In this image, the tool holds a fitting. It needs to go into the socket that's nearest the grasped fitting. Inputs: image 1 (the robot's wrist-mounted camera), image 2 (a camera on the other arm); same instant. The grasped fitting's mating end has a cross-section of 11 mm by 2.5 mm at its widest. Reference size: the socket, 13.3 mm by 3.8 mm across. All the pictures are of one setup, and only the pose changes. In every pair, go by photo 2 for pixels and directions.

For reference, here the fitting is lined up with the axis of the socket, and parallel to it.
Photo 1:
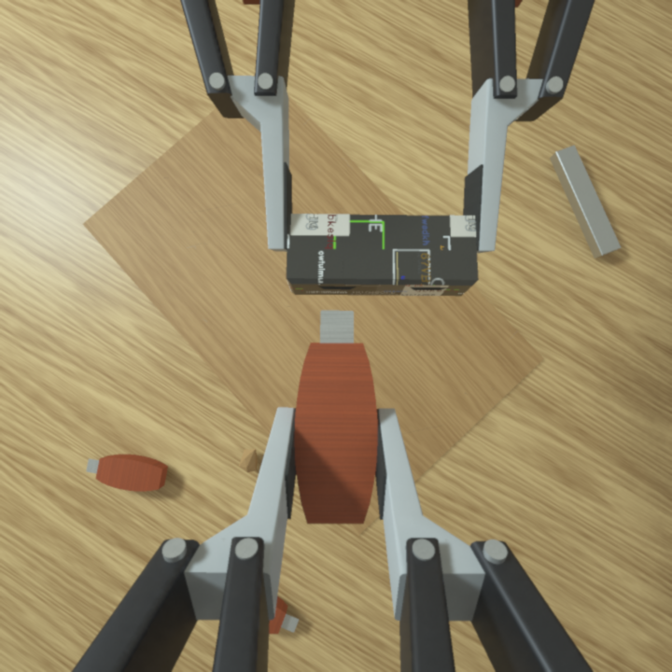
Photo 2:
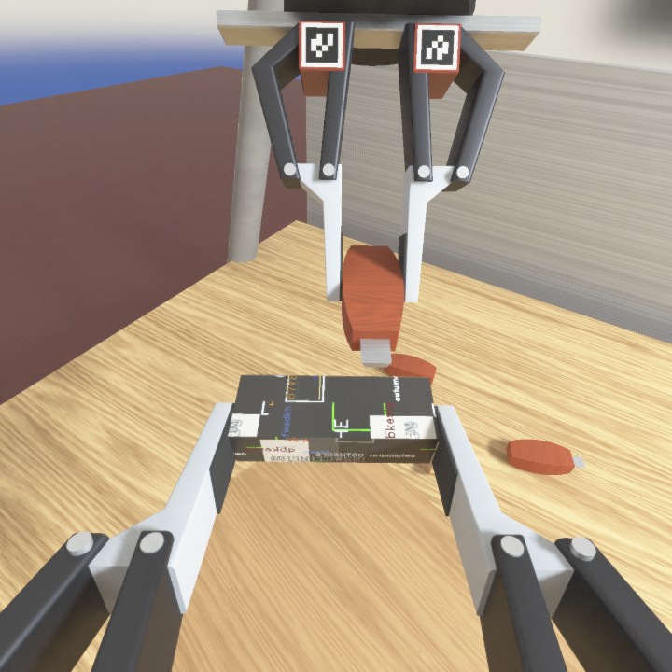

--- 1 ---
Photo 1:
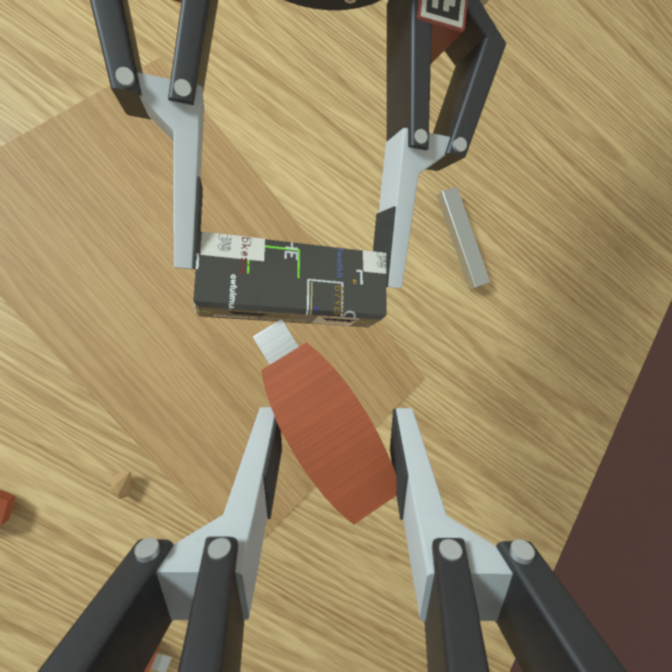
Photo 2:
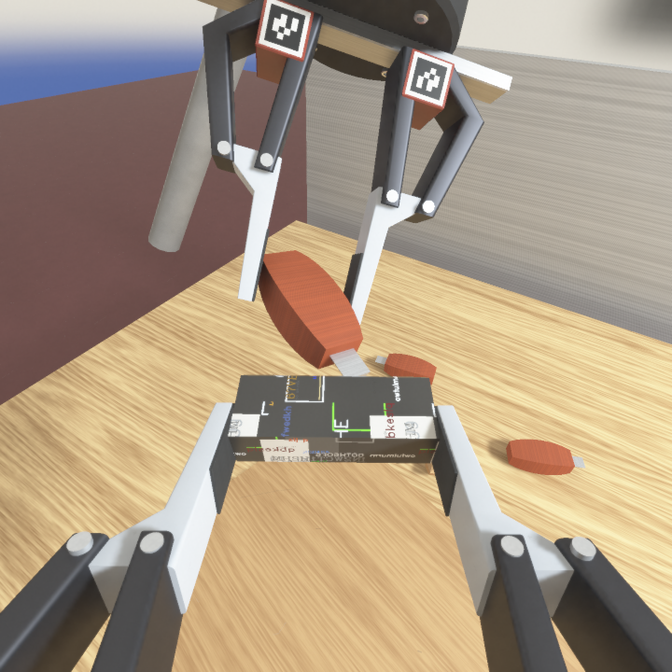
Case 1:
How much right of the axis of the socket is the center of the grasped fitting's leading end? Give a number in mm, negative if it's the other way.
-6.9
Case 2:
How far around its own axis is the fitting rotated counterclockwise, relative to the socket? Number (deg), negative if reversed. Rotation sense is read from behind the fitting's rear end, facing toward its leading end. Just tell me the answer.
15.7
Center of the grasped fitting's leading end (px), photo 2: (357, 377)
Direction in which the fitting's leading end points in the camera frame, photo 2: [0.51, 0.71, -0.49]

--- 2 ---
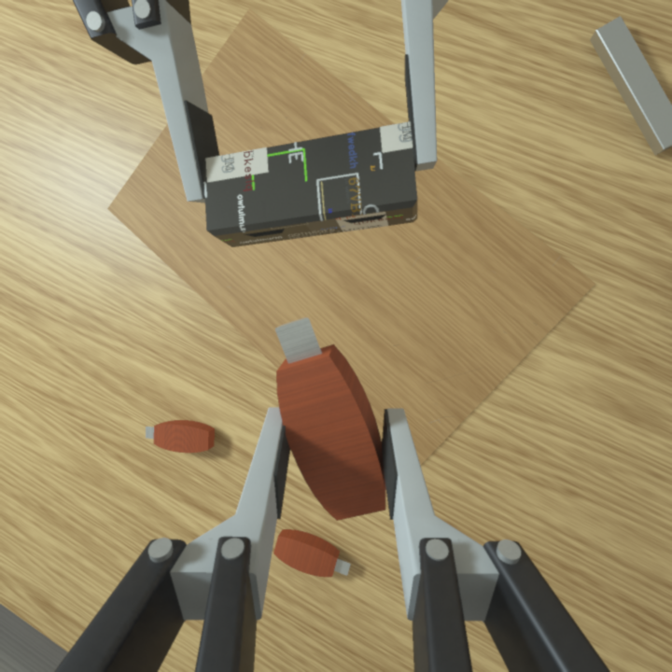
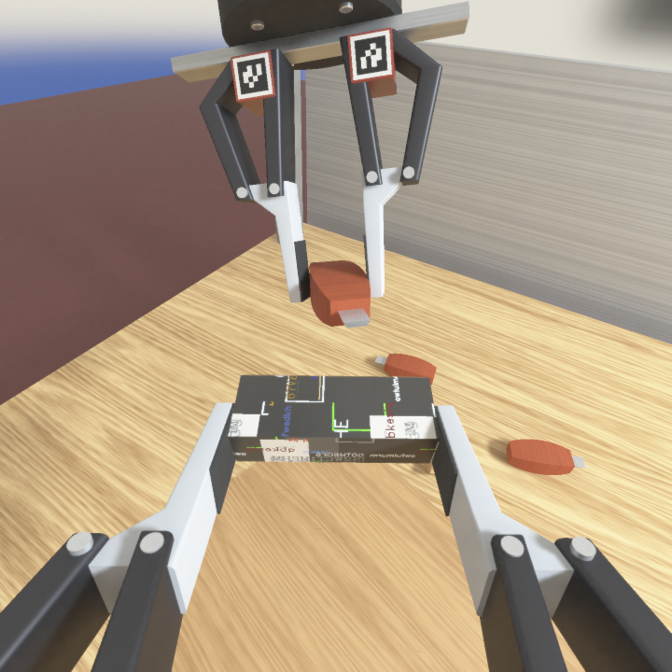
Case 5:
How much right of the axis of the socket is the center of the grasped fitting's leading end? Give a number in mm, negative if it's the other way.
-6.4
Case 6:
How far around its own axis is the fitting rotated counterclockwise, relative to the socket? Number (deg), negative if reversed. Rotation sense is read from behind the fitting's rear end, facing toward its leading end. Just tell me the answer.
0.3
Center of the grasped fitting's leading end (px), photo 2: (357, 324)
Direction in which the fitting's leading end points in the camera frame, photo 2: [0.20, 0.44, -0.88]
